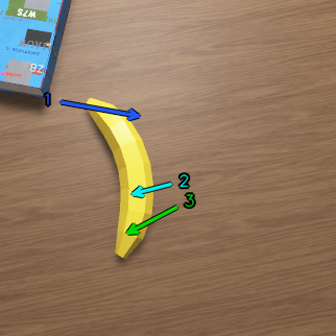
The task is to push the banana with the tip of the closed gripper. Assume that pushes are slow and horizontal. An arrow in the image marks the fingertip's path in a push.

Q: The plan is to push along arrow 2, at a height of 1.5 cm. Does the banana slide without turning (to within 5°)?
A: No
